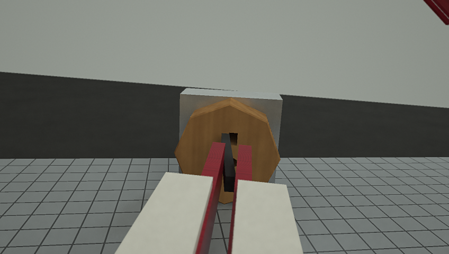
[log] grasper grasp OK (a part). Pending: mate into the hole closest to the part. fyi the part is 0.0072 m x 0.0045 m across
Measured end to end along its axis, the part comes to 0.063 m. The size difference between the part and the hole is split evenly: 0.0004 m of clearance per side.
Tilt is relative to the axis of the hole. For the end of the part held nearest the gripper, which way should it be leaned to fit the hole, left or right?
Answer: left

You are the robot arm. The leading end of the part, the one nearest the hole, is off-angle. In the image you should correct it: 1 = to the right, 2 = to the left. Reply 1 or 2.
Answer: 1

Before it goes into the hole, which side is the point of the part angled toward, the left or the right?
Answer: It's angled toward the left.

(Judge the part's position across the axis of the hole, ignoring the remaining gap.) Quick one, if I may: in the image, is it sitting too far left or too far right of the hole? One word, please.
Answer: left

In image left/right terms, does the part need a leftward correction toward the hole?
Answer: No
